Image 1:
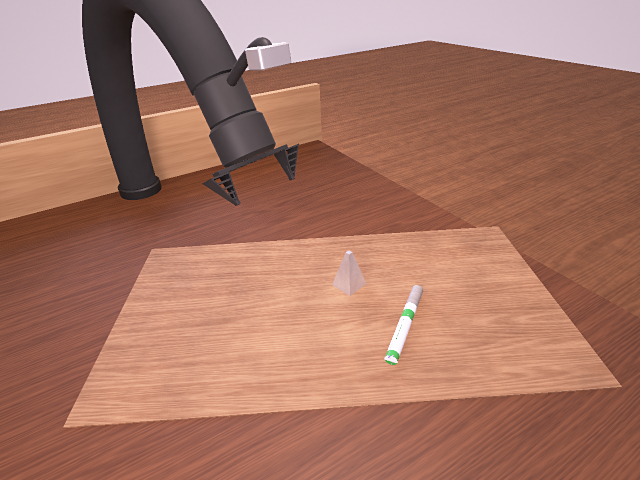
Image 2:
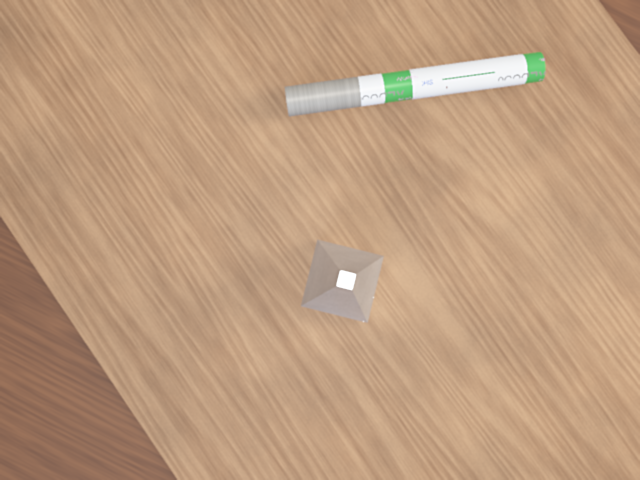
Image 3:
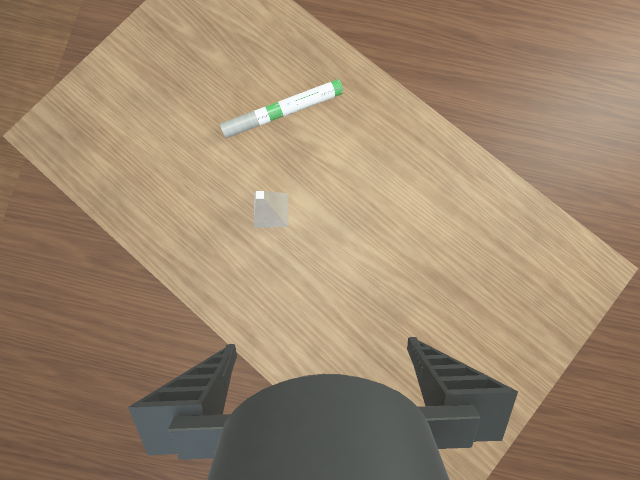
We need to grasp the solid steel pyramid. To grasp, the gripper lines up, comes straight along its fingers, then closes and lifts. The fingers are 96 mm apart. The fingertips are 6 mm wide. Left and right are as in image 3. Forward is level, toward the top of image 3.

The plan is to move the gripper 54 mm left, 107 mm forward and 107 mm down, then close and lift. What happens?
It's held firmly, and lifts cleanly.
